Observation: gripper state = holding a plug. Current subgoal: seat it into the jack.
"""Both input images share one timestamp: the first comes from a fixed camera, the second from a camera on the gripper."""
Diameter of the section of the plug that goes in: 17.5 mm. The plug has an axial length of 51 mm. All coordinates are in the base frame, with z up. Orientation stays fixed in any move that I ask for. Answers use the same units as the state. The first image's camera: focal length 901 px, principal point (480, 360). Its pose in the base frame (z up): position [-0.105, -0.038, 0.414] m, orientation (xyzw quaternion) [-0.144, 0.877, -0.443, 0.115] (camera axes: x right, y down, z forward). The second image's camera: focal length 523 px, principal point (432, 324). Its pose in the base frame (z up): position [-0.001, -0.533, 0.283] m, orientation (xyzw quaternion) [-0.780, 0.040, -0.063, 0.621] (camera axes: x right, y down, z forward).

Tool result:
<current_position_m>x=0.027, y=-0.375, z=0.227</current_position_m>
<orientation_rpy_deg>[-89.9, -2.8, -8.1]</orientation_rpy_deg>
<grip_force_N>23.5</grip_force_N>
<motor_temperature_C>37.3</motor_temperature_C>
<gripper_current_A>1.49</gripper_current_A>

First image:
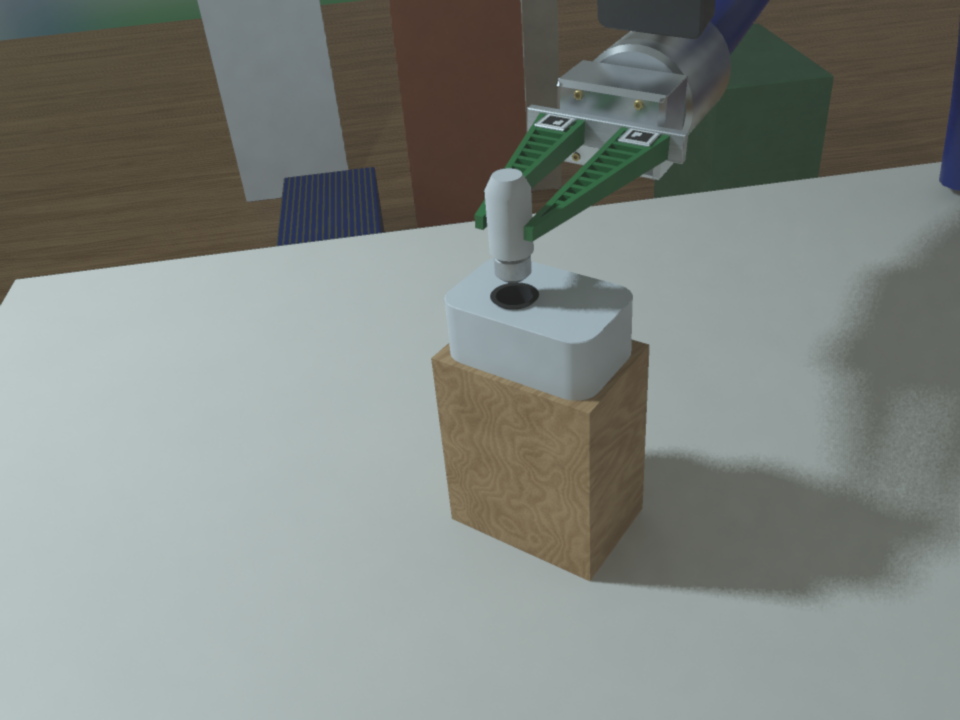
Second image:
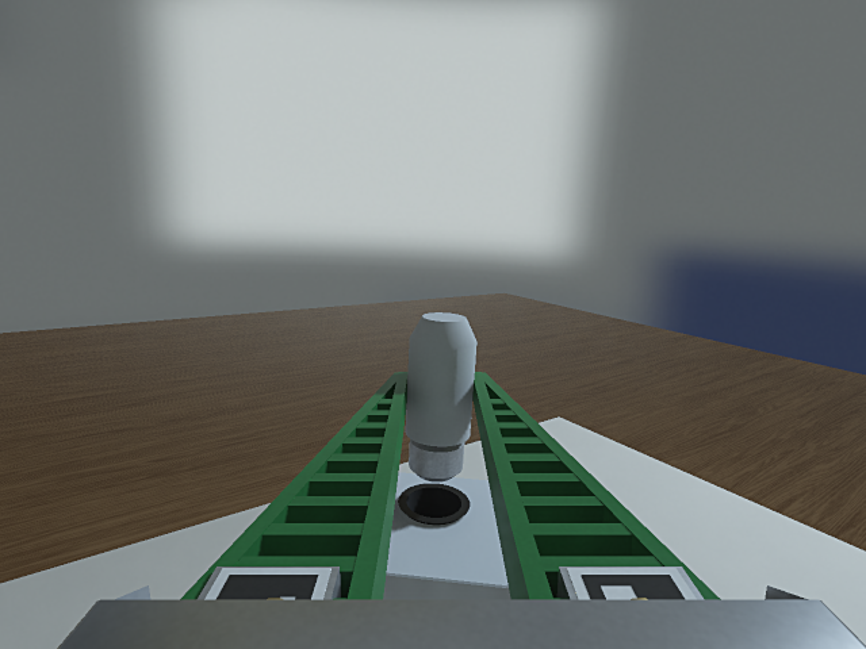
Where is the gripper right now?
x=0.027, y=-0.375, z=0.227
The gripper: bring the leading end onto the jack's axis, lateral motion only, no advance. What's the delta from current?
x=0.000, y=0.000, z=0.000
